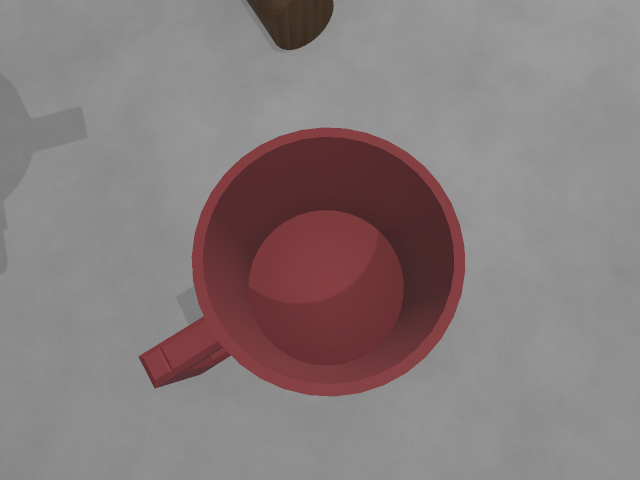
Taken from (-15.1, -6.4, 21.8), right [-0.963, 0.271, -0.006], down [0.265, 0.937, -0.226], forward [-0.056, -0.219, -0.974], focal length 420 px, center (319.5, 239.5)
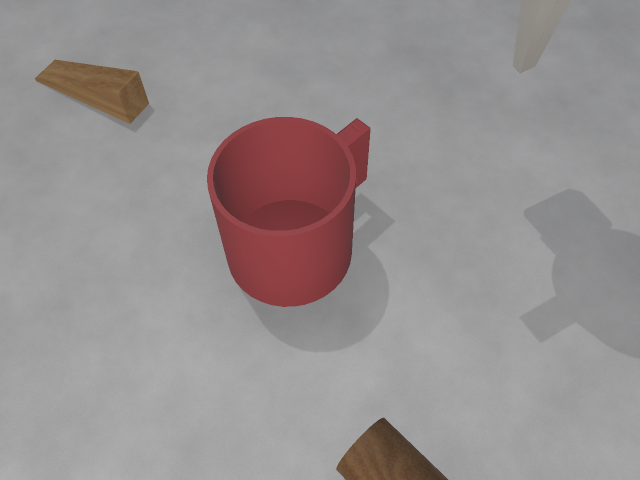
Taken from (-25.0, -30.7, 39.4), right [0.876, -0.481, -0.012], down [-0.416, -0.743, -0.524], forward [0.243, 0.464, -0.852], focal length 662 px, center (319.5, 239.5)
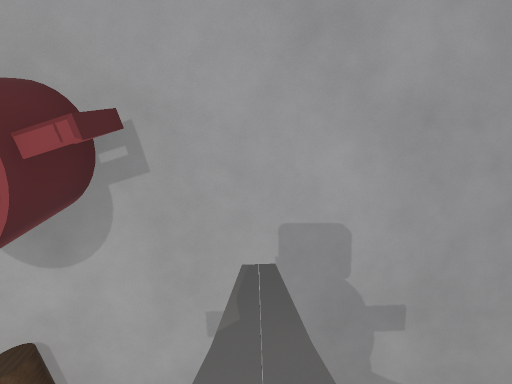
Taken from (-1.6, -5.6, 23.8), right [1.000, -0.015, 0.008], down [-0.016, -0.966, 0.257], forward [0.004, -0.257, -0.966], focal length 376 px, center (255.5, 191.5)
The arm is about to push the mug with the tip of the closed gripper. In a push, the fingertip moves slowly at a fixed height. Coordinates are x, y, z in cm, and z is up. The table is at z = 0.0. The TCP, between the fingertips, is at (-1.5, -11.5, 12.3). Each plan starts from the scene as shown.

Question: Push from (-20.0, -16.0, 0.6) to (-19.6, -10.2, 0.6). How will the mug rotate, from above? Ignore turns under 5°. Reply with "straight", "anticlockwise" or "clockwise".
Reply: clockwise

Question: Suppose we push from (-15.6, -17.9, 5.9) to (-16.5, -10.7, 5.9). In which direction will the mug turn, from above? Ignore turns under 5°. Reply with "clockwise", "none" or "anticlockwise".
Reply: clockwise

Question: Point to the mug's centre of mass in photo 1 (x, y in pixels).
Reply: (315, 282)
